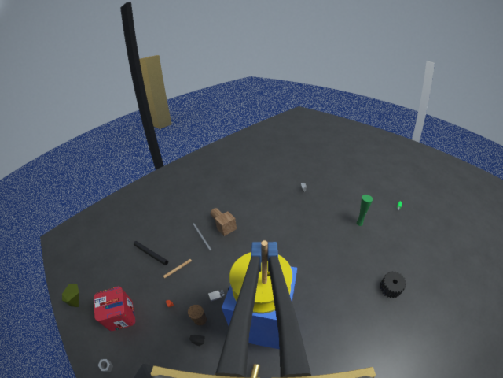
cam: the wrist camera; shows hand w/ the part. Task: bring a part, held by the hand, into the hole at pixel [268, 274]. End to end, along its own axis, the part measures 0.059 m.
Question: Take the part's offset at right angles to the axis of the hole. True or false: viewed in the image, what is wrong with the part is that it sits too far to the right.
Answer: False
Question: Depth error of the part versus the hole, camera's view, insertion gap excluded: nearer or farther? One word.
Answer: nearer
